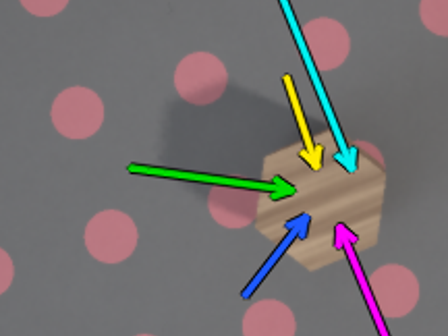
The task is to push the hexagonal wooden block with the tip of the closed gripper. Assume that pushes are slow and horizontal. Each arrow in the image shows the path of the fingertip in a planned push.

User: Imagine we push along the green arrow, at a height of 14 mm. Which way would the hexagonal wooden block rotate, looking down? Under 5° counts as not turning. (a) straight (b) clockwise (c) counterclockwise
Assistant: a
